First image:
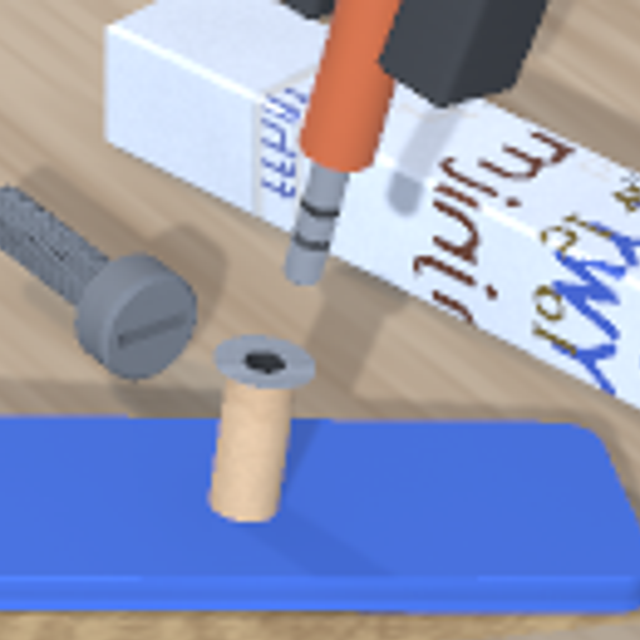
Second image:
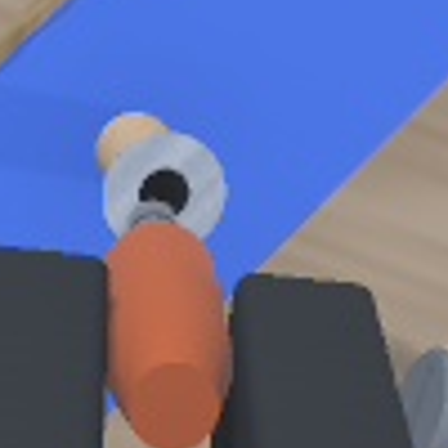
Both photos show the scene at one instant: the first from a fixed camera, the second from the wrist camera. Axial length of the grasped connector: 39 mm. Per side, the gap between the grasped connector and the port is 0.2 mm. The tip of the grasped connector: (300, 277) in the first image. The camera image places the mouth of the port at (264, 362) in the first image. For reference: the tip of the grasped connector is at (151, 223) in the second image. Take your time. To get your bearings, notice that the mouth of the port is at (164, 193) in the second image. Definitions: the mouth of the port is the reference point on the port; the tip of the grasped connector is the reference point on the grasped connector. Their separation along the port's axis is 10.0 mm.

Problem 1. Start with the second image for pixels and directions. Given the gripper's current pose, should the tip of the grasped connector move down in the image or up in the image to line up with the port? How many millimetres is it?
0.5 mm down
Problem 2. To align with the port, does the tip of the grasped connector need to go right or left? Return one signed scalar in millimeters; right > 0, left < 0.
2.5
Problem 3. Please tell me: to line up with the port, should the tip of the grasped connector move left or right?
right
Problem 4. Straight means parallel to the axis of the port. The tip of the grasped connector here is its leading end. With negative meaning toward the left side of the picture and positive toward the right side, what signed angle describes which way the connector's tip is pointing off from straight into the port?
+7.5°
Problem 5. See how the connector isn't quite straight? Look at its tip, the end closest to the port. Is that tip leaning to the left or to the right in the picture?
Right
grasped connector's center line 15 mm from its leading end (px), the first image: (339, 139)
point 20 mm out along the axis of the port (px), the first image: (293, 166)
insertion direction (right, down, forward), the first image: [-0.15, 0.78, 0.61]
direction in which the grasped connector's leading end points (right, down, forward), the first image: [-0.24, 0.71, 0.66]
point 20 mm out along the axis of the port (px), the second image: (215, 267)
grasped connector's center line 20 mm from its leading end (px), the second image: (161, 303)
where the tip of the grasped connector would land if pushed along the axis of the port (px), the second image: (130, 189)
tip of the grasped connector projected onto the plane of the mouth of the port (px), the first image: (285, 374)
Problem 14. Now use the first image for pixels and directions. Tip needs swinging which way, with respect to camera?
Toward the camera.
